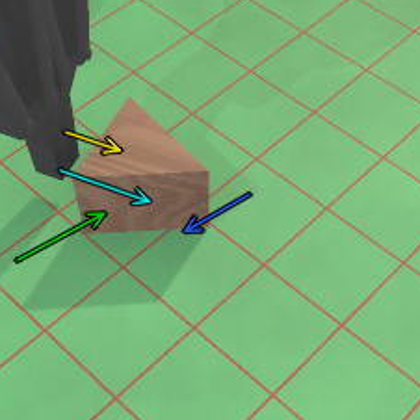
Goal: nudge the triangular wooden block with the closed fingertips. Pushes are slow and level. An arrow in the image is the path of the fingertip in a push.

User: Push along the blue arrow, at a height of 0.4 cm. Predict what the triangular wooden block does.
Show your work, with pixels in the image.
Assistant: The push goes from (249, 194) to (185, 231).
In the image, it goes mostly left.
The center of mass is at (140, 176). Projected to the push's height, it's at (142, 197).
The push's line passes below the center of mass.
Pushing left, below the center of mass, turns it clockwise.
Answer: It slides, and turns clockwise by about 35° (seen from above).
